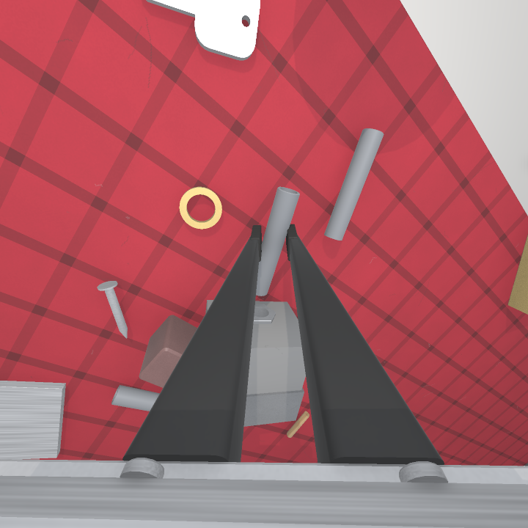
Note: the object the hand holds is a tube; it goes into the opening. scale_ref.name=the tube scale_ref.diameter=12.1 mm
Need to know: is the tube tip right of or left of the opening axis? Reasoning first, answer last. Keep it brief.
Tip at (258, 290), opening at (259, 311)
Gap along the axis ≈ 11.9 mm
Pushed straight in, it lands at (255, 306)
Its miss has a component of 4.7 px left
Scale that way ≈ 1.56 px/mm
Offset = 4.7 / 1.56 = 3.0 mm
Answer: Left
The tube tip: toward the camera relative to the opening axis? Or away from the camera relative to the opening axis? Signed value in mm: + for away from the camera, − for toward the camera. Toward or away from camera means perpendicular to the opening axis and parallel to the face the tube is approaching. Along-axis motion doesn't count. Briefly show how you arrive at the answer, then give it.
Tip at (258, 290), opening at (259, 311)
Gap along the axis ≈ 11.9 mm
Pushed straight in, it lands at (255, 306)
Its miss has a component of 4.6 px away from the camera
Scale that way ≈ 0.81 px/mm
Offset = 4.6 / 0.81 = 5.7 mm
Answer: 5.7
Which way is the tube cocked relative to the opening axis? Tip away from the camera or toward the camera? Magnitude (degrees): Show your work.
If it were straight, the tube would be seen about 63° from end-on
It's seen about 56° from end-on
Its back end leans 63 - 56 = 7° toward the camera, so its tip points away from the camera
Answer: 7° away
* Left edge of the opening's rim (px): (249, 309)
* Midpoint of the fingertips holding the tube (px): (273, 235)
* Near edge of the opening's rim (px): (258, 316)
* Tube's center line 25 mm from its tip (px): (268, 256)
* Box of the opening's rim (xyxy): [249, 306, 268, 317]
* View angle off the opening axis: 59°
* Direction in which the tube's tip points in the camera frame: [-0.26, 0.85, 0.46]
